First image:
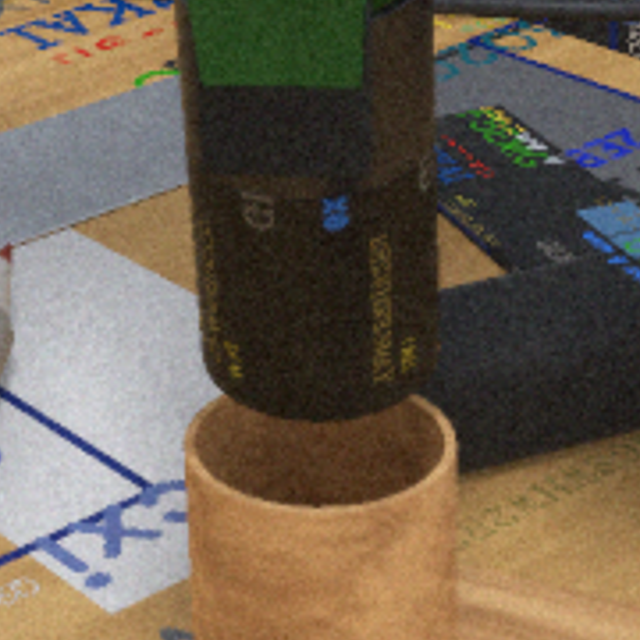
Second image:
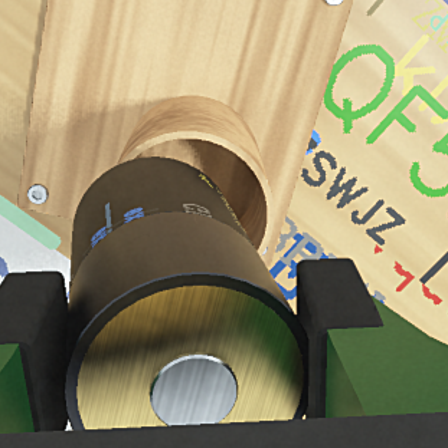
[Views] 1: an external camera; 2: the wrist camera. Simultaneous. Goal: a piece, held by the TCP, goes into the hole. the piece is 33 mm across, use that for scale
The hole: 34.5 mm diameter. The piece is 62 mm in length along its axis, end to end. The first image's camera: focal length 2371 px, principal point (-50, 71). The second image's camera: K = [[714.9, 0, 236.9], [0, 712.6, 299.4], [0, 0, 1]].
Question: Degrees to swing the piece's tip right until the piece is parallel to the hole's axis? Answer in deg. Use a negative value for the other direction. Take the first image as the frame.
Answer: -1
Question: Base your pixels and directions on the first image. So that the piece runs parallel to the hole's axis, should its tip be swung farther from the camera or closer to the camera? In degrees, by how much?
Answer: 9° closer
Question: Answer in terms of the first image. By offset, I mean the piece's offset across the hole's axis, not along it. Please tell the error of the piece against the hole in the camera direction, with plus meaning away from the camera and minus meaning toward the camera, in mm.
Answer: +7.0 mm
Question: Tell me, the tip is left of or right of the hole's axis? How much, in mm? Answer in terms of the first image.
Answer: 0.5 mm right
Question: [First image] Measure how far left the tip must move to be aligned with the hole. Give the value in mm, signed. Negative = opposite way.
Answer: 0.5
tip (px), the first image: (320, 349)
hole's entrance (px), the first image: (318, 440)
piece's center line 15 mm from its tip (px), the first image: (315, 262)
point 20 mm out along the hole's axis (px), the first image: (315, 312)
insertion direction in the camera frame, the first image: [0.08, 0.93, 0.37]
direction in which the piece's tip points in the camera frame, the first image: [0.12, 0.86, 0.50]
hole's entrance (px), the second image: (189, 216)
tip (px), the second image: (154, 235)
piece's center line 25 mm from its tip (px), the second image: (166, 282)
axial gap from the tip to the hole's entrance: 10.4 mm
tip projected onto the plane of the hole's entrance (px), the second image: (157, 219)
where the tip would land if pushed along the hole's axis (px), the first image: (321, 414)
